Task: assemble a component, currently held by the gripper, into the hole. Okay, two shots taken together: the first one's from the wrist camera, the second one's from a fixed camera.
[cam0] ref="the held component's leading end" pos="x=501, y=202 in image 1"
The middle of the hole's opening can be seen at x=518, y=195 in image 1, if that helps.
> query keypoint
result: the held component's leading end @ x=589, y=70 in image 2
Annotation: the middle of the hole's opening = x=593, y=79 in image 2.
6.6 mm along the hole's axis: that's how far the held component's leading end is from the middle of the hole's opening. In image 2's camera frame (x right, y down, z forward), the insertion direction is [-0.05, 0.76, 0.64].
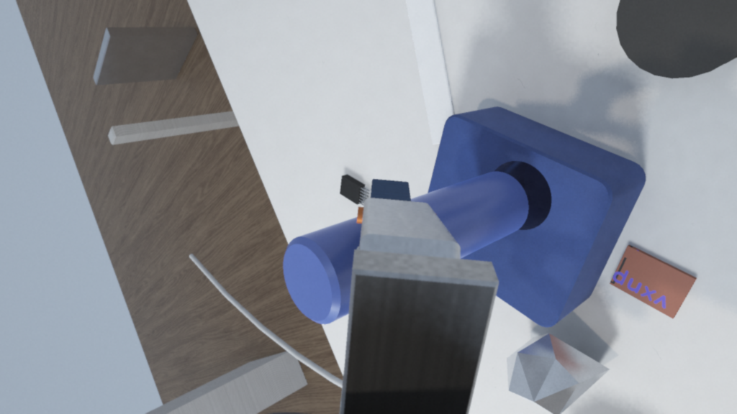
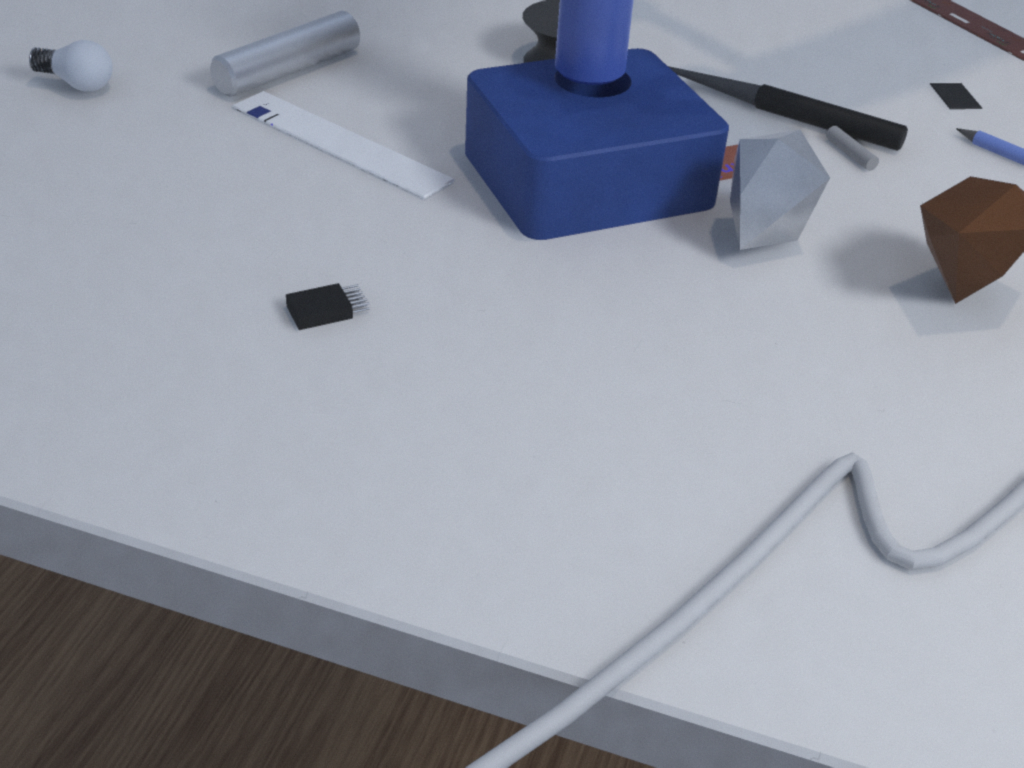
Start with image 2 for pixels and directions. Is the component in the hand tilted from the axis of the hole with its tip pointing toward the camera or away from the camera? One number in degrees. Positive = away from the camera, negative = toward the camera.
0
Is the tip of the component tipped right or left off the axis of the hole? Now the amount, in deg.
0 degrees
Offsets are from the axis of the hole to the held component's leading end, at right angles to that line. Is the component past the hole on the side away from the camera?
No
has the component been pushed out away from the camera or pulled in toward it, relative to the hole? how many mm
pulled in toward the camera, 5 mm
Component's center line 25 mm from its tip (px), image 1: x=471, y=214
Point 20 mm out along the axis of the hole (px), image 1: x=495, y=205
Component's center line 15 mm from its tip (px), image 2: x=592, y=38
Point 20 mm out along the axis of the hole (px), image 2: x=597, y=37
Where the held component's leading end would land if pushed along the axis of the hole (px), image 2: x=588, y=84
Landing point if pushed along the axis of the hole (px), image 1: x=508, y=198
